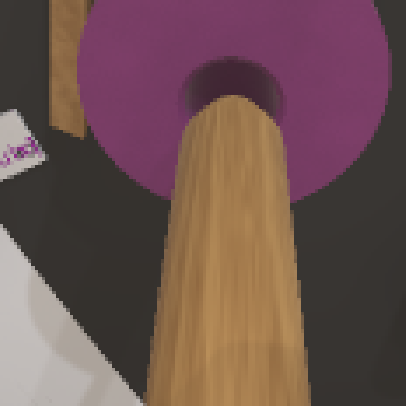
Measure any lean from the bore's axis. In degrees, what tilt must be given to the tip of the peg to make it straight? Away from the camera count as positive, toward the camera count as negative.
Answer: -3°

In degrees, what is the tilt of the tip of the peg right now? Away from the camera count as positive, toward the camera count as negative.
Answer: +3°
